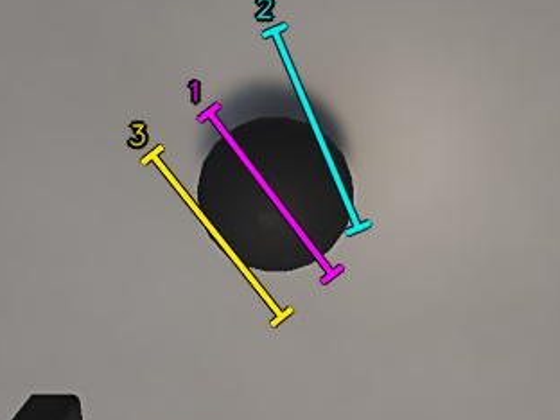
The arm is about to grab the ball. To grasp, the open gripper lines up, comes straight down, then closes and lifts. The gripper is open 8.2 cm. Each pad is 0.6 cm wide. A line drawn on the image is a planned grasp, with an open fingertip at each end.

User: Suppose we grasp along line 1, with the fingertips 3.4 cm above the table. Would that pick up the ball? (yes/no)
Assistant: yes
